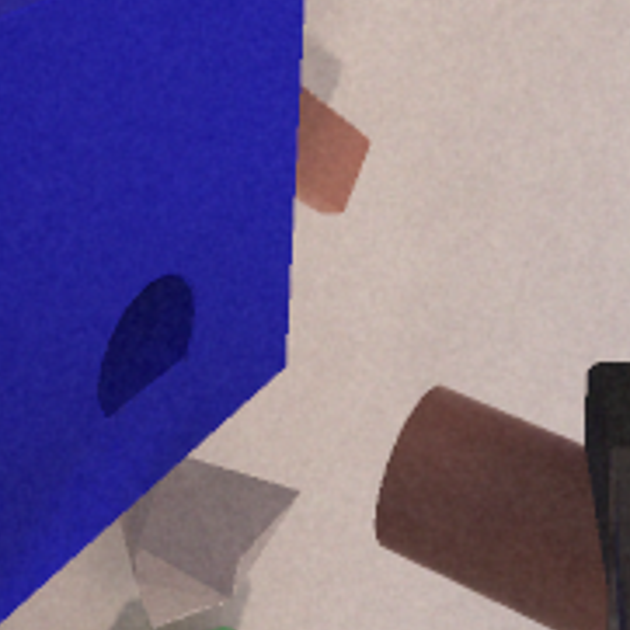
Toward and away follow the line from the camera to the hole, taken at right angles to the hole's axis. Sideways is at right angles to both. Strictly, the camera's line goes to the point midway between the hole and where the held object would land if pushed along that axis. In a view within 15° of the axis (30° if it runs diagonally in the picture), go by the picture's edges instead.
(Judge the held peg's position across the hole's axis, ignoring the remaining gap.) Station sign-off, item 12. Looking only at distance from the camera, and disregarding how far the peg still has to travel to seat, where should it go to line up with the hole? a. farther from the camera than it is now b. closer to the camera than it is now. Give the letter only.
a
